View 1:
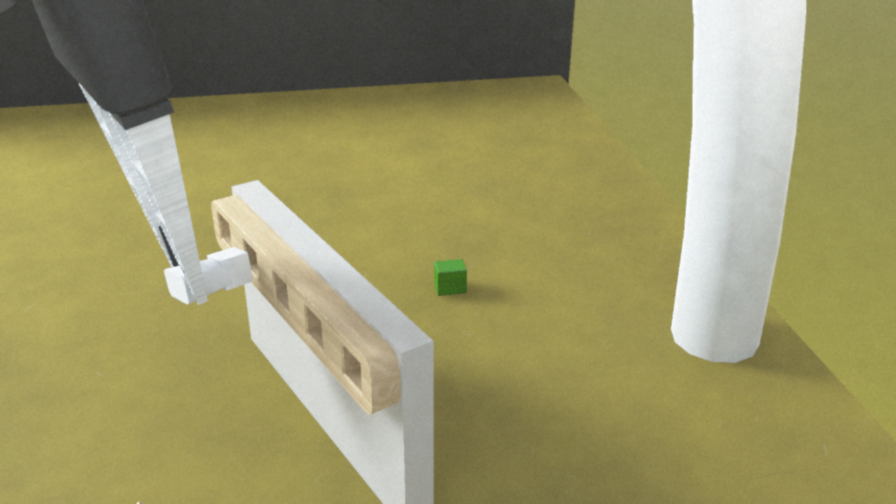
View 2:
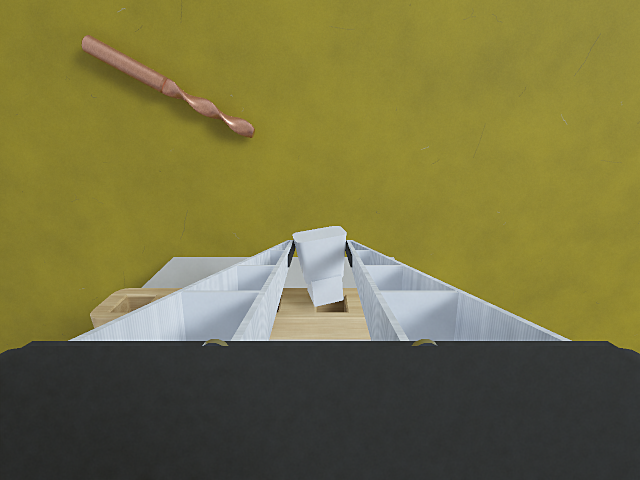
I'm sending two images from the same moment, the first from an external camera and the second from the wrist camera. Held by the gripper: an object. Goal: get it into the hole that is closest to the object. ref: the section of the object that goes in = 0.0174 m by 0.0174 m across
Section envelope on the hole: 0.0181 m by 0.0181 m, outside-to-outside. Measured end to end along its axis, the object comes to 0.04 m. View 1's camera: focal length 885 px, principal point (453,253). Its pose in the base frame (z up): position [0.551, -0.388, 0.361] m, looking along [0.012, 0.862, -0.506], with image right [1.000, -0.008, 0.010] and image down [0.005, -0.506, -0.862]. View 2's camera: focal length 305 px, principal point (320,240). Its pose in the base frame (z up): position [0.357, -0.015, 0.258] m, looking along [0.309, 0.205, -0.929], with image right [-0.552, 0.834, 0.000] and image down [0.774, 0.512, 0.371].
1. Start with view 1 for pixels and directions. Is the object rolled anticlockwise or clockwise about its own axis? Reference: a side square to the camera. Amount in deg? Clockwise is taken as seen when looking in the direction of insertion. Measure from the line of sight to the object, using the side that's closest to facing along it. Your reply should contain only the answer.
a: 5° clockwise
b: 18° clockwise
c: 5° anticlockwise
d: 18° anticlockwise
b
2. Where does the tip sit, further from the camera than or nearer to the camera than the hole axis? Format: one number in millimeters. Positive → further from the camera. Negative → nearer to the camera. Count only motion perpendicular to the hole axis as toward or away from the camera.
-3.7
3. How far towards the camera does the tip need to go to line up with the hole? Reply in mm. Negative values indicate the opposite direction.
-3.7
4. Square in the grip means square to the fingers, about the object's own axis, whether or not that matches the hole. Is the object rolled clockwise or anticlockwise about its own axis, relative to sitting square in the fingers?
Anticlockwise
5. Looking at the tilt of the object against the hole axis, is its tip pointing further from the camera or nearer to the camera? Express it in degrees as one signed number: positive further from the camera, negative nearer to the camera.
5
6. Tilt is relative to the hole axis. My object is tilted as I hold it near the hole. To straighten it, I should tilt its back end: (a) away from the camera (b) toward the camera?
a
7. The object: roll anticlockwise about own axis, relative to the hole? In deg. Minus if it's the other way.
15
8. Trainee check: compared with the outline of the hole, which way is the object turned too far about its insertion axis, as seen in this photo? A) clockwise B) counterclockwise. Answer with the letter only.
B
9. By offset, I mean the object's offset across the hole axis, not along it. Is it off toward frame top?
No
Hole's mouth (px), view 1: (251,259)
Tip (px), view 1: (244,263)
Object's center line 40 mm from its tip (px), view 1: (177,286)
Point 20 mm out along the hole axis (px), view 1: (217,269)
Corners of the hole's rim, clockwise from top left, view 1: (243,239), (255,253), (258,280), (246,266)
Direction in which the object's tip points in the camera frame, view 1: [0.78, -0.30, 0.55]
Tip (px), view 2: (325,296)
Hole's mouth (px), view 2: (330,302)
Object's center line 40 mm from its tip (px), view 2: (319,234)
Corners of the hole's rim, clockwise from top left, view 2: (316,294), (344,294), (346,311), (316,311)
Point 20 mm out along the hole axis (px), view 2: (331,273)
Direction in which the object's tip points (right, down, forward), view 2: [0.09, 0.92, 0.38]
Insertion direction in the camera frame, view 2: [0.00, 0.93, 0.37]
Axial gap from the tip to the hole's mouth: 5.5 mm
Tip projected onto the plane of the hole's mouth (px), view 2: (325,303)
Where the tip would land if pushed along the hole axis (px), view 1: (253,261)
